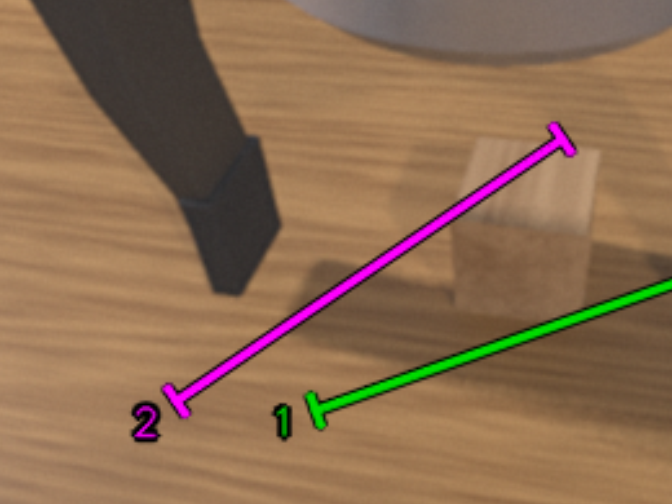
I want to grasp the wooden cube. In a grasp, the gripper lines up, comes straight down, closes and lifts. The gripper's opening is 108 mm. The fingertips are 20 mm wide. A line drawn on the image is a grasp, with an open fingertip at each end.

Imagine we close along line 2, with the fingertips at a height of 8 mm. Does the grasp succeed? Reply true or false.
false
